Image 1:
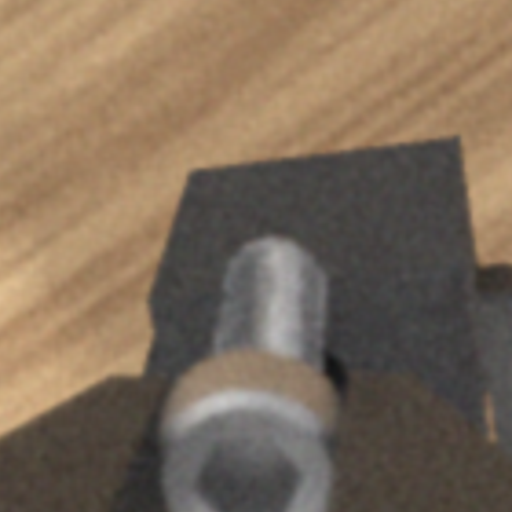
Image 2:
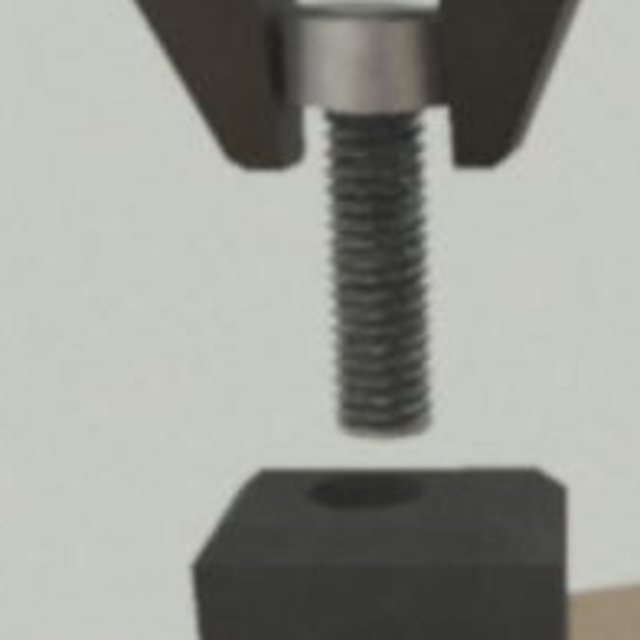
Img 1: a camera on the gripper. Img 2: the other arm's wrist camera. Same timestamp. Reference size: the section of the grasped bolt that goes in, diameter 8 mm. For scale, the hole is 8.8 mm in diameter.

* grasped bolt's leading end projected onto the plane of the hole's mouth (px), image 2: (385, 452)

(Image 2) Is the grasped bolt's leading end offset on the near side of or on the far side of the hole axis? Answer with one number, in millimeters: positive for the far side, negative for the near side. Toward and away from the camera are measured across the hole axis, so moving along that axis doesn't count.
10

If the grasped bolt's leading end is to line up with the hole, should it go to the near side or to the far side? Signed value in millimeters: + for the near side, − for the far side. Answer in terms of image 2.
10
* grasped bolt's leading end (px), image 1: (275, 283)
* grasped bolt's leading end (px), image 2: (383, 427)
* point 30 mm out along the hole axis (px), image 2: (341, 55)

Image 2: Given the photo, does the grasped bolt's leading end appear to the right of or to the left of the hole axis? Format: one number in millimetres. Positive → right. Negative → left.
2

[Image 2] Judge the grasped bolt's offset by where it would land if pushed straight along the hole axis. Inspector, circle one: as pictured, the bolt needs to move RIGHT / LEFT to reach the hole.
Left
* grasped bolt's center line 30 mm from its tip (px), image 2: (371, 15)
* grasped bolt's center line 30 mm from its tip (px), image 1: (249, 476)
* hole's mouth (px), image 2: (366, 490)
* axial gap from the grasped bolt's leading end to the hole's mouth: 2 mm
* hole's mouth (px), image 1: (296, 389)
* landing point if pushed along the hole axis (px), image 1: (277, 273)

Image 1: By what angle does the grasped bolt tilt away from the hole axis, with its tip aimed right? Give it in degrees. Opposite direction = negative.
-1
